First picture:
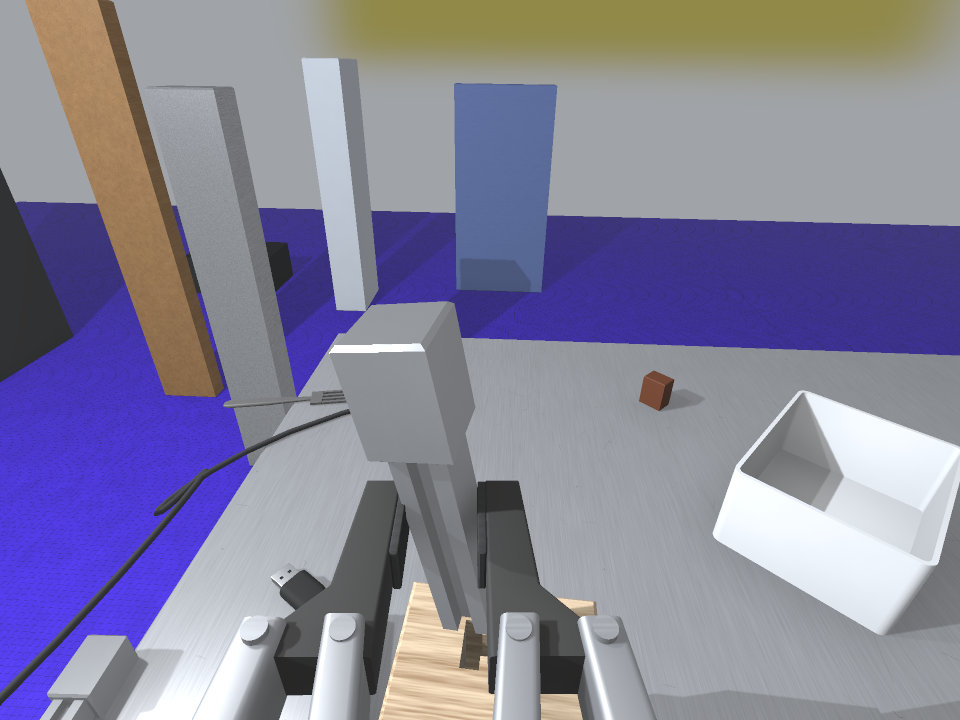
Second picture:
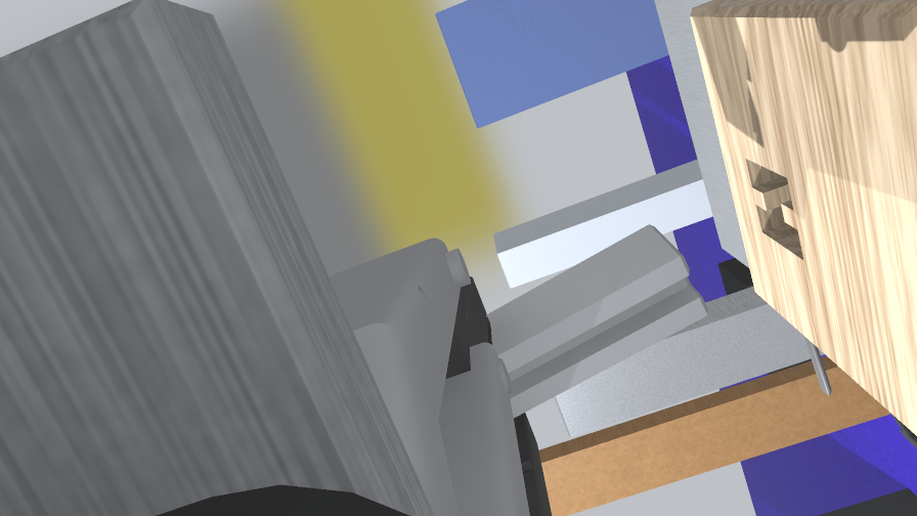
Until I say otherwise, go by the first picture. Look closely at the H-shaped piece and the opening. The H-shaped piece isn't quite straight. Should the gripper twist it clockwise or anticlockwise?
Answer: anticlockwise
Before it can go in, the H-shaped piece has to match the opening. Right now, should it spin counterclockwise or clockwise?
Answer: counterclockwise
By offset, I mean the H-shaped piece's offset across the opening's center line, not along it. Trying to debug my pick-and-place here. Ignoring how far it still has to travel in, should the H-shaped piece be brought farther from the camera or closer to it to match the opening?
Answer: Farther
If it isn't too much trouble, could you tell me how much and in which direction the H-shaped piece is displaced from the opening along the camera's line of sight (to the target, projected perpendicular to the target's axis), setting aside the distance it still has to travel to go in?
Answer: 1 mm toward the camera
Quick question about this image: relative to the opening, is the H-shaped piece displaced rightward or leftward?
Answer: It's displaced leftward.
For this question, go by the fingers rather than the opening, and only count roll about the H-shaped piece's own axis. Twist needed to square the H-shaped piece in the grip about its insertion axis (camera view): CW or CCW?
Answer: CCW
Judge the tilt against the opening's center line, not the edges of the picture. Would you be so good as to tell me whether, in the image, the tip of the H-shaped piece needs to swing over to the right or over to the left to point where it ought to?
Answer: It needs to swing 10° over to the left.
